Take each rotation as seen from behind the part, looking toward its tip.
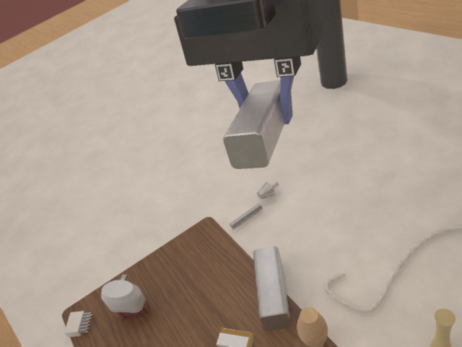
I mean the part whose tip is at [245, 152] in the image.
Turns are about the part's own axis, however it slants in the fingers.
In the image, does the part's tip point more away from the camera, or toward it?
toward
